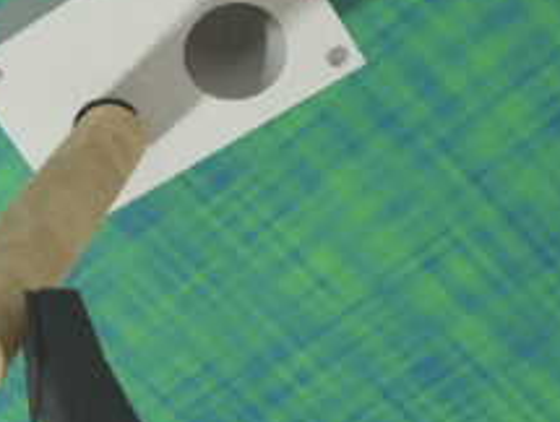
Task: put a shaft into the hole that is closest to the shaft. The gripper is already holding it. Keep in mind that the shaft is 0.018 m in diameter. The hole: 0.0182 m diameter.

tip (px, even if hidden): (113, 136)
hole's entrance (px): (107, 130)
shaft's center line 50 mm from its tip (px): (52, 218)
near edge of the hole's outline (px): (102, 97)
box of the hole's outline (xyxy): [72, 97, 143, 163]
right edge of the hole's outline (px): (143, 125)
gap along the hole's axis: 4 mm
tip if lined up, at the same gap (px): (108, 136)
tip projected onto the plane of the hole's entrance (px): (112, 130)
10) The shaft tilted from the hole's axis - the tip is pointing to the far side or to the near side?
far side
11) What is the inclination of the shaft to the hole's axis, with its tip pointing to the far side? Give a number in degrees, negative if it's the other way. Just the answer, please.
3
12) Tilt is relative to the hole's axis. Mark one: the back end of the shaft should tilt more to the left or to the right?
right
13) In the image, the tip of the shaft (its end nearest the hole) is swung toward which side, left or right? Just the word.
right
